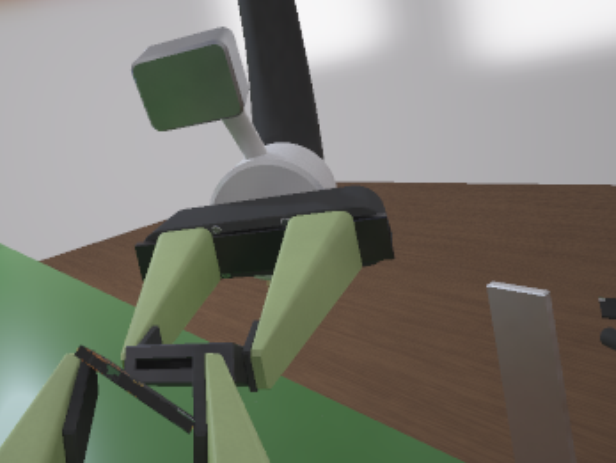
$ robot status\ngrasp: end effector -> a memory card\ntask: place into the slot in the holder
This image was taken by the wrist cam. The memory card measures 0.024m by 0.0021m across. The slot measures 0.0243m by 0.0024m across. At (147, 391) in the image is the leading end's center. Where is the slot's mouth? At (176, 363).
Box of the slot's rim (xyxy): [135, 357, 220, 369]
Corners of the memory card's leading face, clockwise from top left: (107, 358), (194, 417), (190, 426), (102, 366)
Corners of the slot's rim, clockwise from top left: (135, 359), (219, 357), (220, 367), (135, 369)
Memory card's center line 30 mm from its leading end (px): (133, 387)
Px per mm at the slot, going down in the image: 4.1
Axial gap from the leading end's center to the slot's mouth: 16.5 mm
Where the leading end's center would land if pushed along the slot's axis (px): (175, 392)
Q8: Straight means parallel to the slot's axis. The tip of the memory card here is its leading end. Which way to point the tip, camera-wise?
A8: Toward the camera.
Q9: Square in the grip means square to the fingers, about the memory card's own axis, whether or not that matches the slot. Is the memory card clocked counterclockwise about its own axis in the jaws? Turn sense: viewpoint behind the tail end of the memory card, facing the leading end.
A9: No
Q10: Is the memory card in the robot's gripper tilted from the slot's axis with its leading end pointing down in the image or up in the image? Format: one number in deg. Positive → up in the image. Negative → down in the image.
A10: -2
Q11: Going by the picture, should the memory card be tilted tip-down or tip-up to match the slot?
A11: tip-up
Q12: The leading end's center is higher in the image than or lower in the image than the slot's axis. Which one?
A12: Lower
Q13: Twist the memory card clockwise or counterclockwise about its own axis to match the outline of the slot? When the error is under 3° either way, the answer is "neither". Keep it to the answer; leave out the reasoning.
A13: Counterclockwise
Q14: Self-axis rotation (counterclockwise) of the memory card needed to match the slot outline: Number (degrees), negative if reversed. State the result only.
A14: 30
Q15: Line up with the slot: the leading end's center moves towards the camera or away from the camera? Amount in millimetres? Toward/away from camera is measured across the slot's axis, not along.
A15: Away, 0.4 mm
